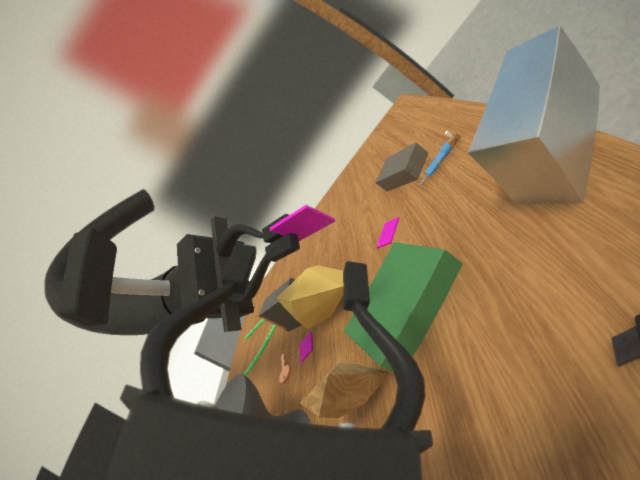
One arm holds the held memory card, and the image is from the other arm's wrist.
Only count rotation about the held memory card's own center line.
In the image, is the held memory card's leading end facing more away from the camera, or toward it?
Toward

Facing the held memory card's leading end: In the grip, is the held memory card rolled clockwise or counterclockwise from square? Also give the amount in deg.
Clockwise, 10°
